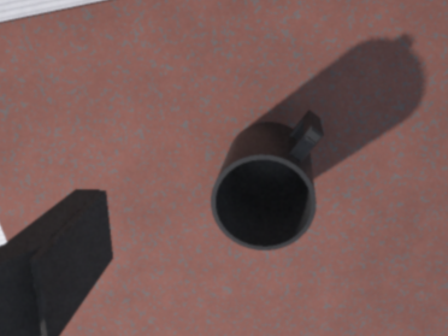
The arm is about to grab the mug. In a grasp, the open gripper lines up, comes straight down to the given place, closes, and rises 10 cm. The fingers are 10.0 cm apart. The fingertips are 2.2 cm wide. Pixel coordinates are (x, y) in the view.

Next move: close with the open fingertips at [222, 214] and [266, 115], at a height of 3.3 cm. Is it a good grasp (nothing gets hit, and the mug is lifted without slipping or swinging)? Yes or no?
Yes
